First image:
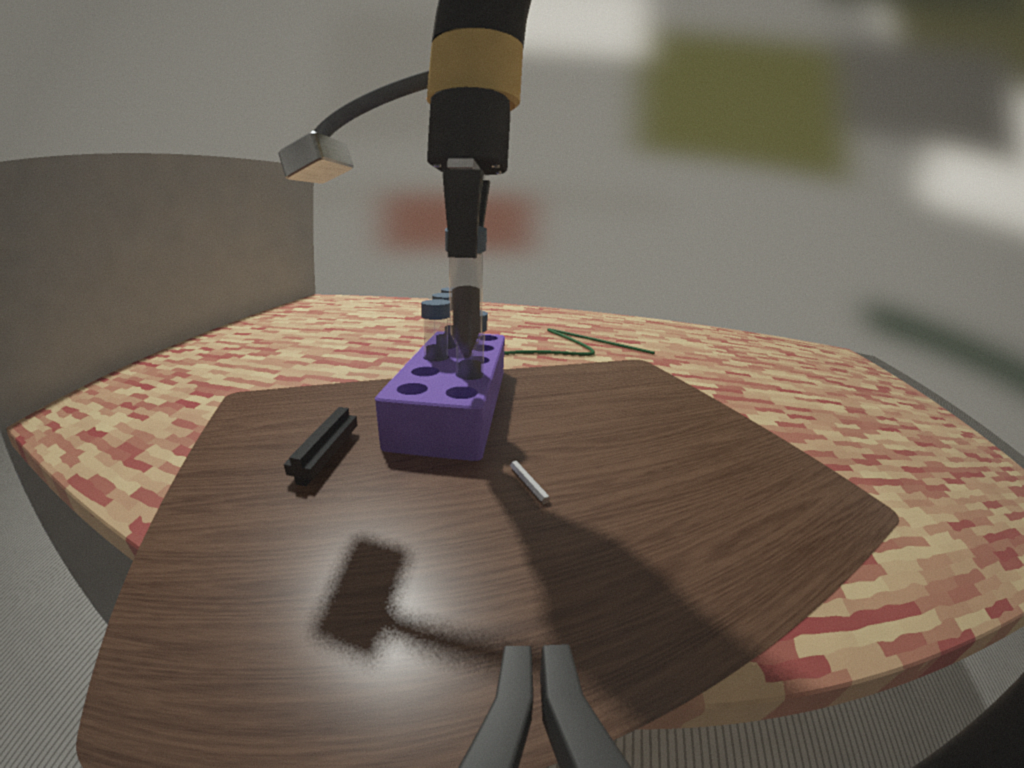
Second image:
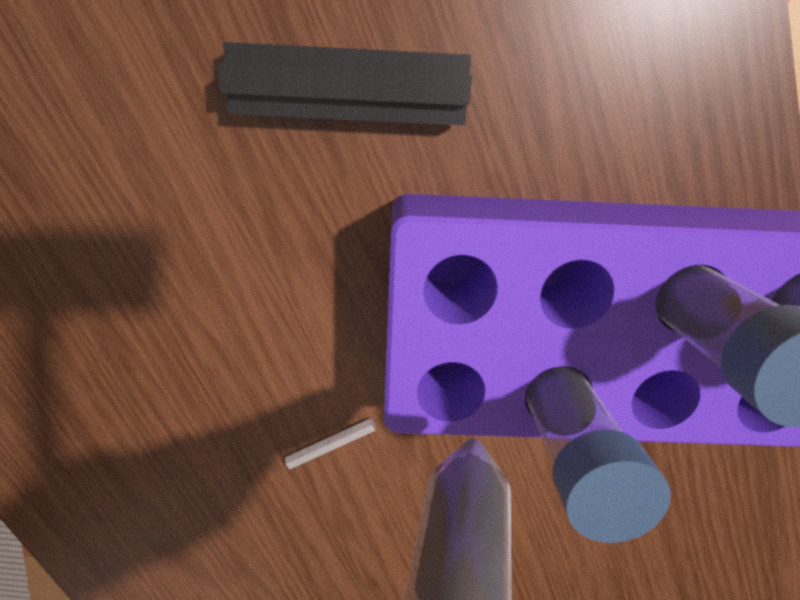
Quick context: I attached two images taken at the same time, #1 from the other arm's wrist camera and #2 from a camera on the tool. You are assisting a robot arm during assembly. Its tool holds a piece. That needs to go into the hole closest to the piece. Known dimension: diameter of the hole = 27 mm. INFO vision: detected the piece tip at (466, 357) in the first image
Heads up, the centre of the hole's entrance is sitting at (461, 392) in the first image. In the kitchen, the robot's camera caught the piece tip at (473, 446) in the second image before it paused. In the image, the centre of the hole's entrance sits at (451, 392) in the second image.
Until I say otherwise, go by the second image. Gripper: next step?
Tilt the piece's tail end 11 degrees right and 3 degrees away from the camera, pivoting on its tip. Shift the piece 4.1 mm left and 4.4 mm toward the camera. Then slide it straight in.
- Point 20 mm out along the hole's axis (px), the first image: (461, 369)
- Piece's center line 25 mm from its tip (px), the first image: (466, 329)
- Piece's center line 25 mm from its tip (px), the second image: (468, 497)
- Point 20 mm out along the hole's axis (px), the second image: (456, 422)
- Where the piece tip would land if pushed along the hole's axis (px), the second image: (463, 400)
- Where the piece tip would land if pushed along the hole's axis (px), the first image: (466, 390)
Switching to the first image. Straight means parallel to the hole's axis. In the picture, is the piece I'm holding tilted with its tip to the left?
No
